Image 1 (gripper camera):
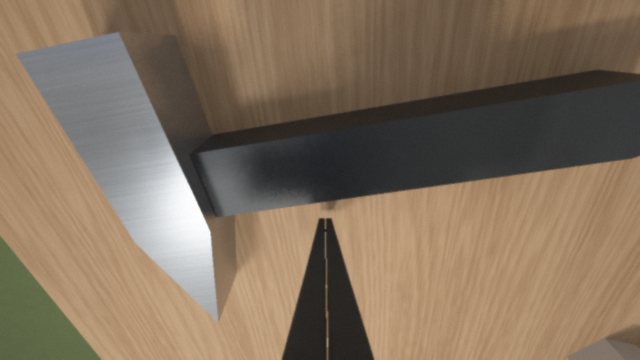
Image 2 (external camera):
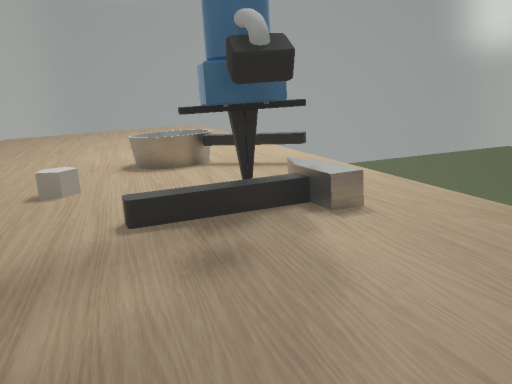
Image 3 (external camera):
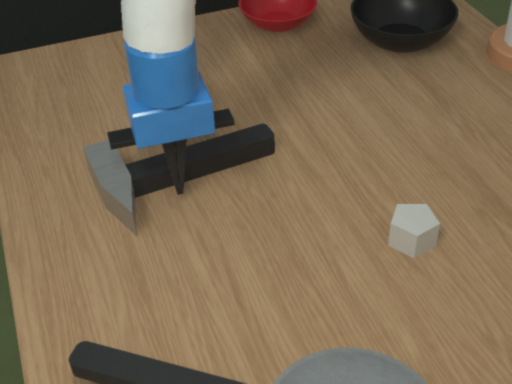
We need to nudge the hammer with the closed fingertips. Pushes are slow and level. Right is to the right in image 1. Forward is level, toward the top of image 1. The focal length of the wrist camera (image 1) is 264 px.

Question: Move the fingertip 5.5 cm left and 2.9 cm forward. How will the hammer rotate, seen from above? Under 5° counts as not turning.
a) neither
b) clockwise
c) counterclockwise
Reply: c
